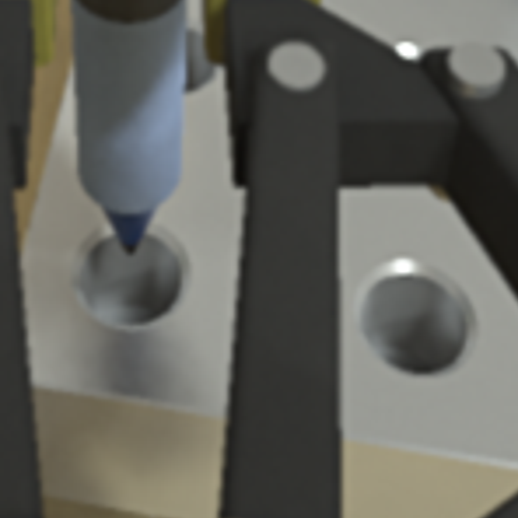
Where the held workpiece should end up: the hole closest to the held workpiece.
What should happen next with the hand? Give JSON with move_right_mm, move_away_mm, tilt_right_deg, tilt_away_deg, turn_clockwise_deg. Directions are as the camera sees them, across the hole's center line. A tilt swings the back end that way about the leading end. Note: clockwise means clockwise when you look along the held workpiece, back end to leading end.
{"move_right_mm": 0.2, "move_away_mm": 0.0, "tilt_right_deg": 0, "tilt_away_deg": 0, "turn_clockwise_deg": 0}
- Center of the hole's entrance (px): [131, 272]
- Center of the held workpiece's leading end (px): [129, 251]
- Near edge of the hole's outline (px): [131, 321]
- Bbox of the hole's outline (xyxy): [79, 226, 182, 321]
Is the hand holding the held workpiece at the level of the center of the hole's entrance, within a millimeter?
No
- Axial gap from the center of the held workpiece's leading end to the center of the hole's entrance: 5.4 mm
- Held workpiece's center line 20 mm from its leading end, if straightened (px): [129, 167]
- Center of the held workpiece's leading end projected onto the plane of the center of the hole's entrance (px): [130, 272]
